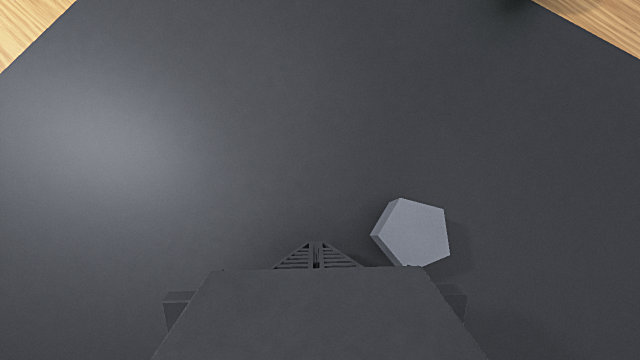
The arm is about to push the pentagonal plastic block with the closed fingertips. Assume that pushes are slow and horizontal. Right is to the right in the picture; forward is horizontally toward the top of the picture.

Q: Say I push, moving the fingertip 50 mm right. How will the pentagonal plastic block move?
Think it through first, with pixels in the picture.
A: The push goes from (315, 254) to (408, 253).
In the picture, it goes mostly right.
The center of mass is at (408, 233).
The push's line passes below the center of mass.
Pushing right, below the center of mass, turns it counterclockwise.
Answer: It slides, and turns counterclockwise by about 20° (seen from above).
